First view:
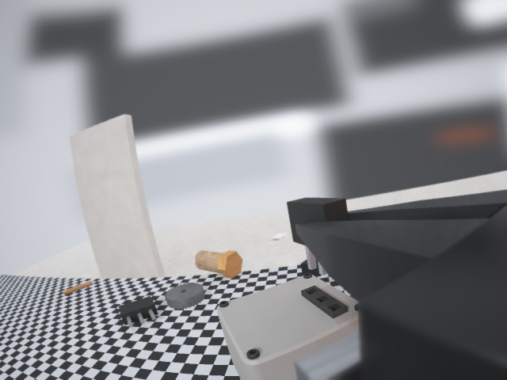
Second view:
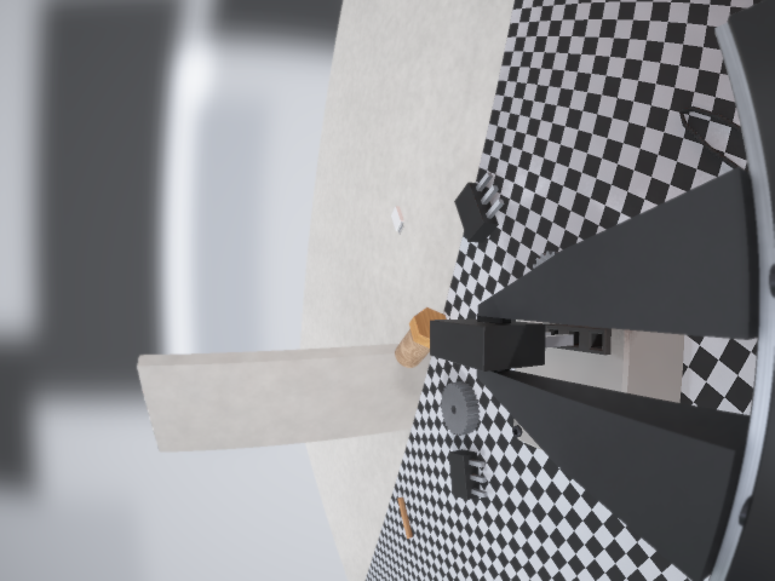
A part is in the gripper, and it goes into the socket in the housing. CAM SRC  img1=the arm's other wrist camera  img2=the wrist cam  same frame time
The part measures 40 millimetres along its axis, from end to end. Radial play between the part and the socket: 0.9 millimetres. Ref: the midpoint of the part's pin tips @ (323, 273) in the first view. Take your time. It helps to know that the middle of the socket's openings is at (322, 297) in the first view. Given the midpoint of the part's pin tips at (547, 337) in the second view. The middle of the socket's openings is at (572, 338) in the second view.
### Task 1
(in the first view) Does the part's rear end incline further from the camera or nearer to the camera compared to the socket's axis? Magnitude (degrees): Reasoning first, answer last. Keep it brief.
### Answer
Leading end at (323, 273)
30 mm back along its center line: (316, 219)
If it were straight, that would be at (317, 220)
The difference has a component of 0.8 px further from the camera
At about 0.48 px/mm, that's 0.8 / 0.48 = 1.7 mm
Its rear end leans asin(1.7 / 30) = 3° that way, so its leading end points nearer to the camera
Answer: further, 3°

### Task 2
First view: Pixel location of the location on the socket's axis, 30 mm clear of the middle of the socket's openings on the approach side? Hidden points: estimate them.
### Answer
(316, 248)

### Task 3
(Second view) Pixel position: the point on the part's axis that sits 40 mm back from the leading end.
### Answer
(453, 342)

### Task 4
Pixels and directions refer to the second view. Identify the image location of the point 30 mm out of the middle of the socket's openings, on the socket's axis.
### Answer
(515, 345)

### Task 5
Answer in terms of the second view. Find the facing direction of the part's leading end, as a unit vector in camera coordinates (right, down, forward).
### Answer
[0.94, 0.00, 0.34]

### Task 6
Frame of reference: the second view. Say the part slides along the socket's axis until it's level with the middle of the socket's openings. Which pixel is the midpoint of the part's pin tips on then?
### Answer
(574, 334)

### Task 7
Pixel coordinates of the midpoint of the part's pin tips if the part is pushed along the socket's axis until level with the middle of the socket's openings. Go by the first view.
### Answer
(326, 297)
